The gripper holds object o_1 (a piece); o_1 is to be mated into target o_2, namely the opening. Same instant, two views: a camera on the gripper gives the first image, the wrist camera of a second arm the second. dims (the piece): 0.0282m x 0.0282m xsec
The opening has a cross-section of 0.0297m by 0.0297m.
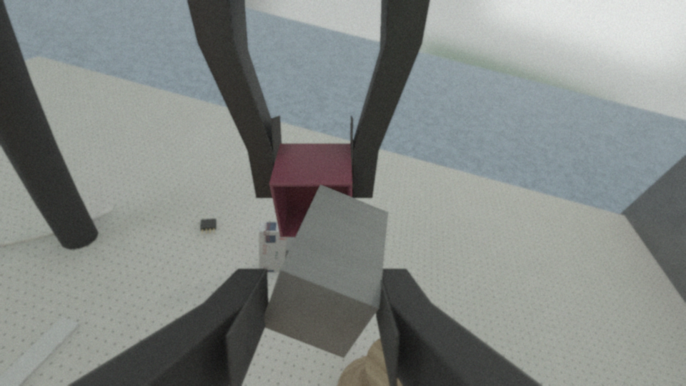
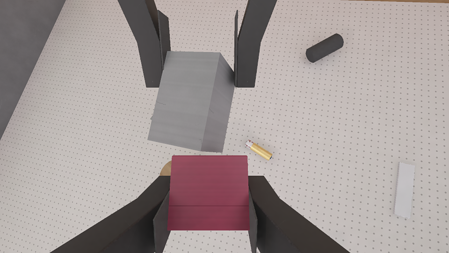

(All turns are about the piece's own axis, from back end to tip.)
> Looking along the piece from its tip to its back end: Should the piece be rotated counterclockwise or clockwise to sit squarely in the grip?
Clockwise

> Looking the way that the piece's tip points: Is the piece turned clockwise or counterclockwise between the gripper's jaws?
Clockwise

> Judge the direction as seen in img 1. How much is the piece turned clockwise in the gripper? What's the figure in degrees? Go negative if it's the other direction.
19

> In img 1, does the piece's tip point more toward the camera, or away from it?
Away

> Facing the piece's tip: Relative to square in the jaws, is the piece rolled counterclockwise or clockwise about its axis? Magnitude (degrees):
19° counterclockwise
